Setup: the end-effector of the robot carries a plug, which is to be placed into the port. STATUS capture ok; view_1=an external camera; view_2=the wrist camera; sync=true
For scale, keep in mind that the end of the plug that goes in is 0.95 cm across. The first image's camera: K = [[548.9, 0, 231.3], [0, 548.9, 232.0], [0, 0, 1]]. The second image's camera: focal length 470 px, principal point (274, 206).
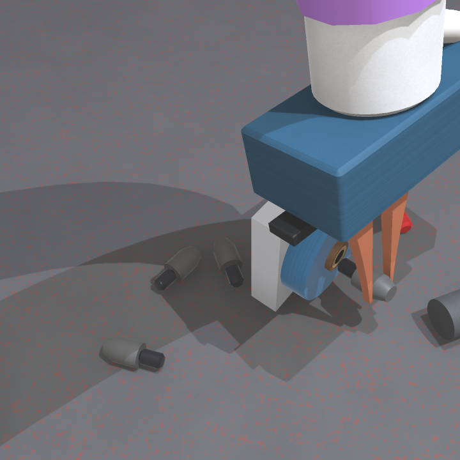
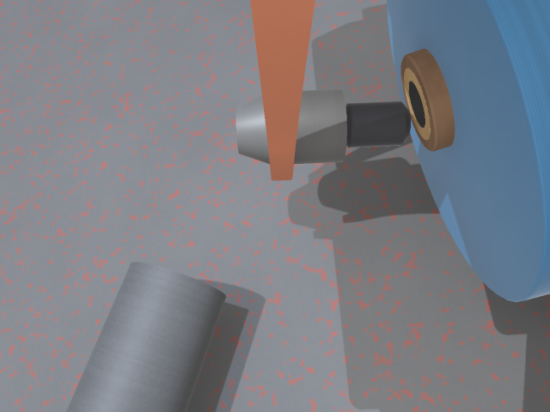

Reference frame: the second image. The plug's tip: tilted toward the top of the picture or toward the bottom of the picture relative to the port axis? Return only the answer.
Down
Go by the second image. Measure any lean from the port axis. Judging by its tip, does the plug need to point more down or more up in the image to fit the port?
up
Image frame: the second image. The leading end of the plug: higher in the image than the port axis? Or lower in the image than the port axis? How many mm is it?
Lower, 3.0 mm
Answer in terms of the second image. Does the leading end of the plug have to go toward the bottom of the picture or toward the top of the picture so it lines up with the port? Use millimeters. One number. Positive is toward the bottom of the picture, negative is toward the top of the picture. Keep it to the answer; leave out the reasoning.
-3.0
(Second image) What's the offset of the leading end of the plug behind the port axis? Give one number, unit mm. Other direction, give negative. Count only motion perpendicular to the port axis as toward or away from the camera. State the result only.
+4.5
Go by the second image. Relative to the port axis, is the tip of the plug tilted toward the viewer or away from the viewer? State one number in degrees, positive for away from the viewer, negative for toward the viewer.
+5
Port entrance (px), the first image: (339, 256)
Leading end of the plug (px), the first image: (341, 263)
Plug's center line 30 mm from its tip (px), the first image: (382, 288)
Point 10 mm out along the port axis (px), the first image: (354, 265)
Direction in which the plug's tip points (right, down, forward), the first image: [-0.63, -0.42, 0.65]
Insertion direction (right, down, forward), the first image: [-0.78, -0.48, 0.41]
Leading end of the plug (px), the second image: (406, 123)
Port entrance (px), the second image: (416, 104)
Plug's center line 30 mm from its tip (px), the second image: (266, 129)
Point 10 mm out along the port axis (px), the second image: (369, 120)
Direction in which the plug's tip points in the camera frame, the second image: [1.00, -0.04, 0.00]
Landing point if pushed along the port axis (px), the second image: (416, 120)
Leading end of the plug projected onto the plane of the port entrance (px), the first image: (338, 262)
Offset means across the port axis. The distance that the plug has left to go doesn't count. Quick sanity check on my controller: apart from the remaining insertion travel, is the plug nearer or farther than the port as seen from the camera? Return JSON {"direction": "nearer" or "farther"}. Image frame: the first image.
{"direction": "farther"}
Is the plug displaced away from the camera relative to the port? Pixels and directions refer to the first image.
Yes
